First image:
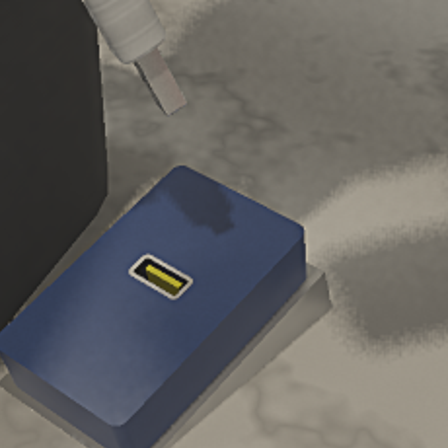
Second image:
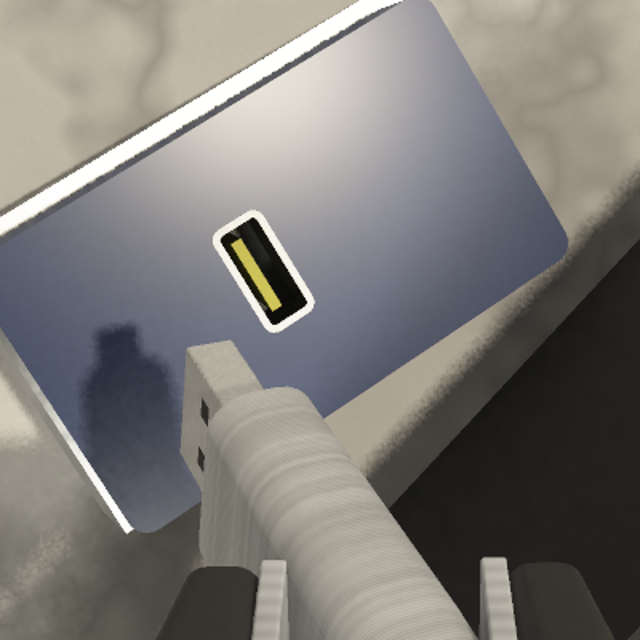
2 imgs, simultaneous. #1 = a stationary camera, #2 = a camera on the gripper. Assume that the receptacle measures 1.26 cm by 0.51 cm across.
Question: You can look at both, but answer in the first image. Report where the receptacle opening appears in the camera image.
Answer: [160, 276]

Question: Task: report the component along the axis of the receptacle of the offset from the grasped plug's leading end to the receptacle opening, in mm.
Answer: 36.2 mm

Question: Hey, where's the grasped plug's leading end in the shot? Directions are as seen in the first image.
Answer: [171, 103]

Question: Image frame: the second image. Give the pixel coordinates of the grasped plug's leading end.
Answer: [205, 396]

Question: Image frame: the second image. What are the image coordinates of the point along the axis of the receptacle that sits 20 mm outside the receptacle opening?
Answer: [292, 289]

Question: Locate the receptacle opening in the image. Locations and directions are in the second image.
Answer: [263, 271]

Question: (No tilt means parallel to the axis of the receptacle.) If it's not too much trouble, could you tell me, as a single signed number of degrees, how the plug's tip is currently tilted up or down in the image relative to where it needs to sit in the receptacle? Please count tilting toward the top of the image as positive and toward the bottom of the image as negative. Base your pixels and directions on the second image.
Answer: +25°

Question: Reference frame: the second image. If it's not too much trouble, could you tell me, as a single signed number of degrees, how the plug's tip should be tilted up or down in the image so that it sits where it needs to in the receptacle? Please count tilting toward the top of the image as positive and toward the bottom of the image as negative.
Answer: -25°

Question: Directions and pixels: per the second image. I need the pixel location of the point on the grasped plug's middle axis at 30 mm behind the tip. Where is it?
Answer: [339, 615]

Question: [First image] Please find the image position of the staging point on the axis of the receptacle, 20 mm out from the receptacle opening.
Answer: [144, 211]

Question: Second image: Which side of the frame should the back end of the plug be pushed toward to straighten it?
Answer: Left

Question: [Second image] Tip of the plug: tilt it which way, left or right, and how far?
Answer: 14° to the right

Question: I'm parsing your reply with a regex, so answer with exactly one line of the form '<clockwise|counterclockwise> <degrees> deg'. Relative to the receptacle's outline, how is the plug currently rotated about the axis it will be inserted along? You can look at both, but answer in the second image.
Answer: clockwise 29 deg

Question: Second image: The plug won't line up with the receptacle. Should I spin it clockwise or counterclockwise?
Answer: Spin it 29° counterclockwise.

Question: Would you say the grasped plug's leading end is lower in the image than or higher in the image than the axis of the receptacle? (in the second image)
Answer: Lower

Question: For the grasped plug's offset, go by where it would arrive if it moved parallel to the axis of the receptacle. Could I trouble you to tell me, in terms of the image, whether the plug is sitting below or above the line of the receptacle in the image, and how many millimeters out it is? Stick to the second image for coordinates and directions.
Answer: Below, 8.0 mm

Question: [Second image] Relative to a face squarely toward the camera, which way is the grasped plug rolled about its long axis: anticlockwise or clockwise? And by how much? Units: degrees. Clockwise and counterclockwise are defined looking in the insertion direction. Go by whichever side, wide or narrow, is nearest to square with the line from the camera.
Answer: Clockwise, 28°

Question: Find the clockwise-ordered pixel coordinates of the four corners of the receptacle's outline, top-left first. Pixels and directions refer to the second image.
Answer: [218, 238], [254, 215], [308, 303], [273, 327]

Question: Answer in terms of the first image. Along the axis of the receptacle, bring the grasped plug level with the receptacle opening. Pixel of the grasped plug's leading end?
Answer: [196, 235]

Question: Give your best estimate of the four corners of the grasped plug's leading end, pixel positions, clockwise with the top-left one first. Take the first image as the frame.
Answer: [155, 103], [175, 90], [188, 104], [167, 117]

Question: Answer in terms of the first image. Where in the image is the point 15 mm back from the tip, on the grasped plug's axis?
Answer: [131, 30]

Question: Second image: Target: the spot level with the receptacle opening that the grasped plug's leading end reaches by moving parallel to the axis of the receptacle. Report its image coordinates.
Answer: [170, 341]
